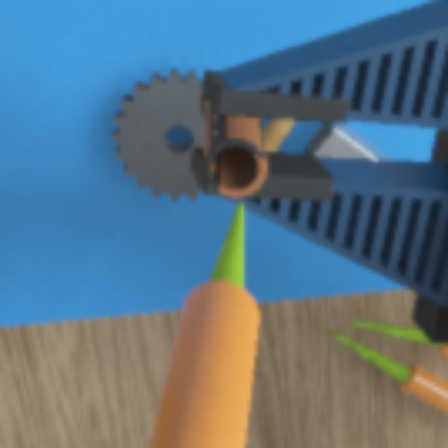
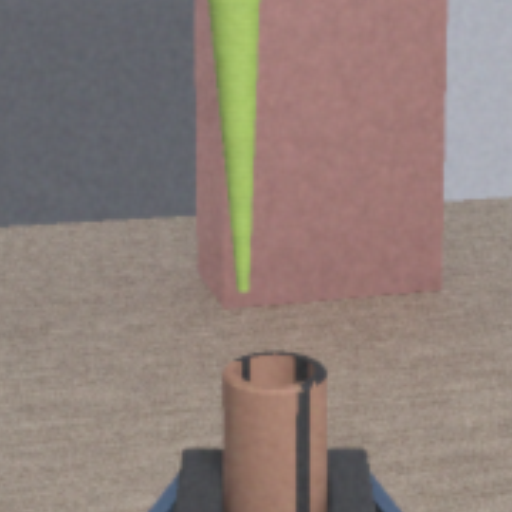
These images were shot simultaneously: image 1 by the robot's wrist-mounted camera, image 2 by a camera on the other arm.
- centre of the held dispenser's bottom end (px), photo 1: [240, 206]
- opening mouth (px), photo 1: [235, 168]
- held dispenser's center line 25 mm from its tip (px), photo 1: [230, 262]
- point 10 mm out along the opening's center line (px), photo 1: [235, 186]
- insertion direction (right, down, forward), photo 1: [0.05, -0.33, 0.94]
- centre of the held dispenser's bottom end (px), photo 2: [243, 290]
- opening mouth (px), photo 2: [274, 369]
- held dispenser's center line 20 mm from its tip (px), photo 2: [238, 132]
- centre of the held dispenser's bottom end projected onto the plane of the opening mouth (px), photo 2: [243, 374]
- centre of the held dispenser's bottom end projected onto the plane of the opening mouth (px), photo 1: [239, 186]
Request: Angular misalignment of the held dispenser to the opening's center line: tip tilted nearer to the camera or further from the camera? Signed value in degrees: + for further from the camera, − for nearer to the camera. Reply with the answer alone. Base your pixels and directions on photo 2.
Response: -5.1
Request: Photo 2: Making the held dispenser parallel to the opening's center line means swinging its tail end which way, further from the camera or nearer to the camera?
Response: nearer
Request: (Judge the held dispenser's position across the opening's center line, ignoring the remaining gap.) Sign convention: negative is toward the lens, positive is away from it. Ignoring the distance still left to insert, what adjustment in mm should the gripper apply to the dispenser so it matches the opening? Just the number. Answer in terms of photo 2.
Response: 1.4
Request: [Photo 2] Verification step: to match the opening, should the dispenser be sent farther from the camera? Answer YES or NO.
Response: YES
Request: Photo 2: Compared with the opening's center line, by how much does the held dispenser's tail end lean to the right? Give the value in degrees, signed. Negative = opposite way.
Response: -1.7
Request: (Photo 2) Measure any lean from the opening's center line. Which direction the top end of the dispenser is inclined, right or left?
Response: It is inclined to the left.
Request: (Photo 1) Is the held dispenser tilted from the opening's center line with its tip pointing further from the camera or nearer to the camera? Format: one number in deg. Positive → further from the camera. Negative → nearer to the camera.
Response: -0.8
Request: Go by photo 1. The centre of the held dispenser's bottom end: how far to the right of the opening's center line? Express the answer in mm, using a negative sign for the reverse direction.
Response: 0.7
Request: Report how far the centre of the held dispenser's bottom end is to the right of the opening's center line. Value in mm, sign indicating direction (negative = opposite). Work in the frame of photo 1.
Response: 0.7
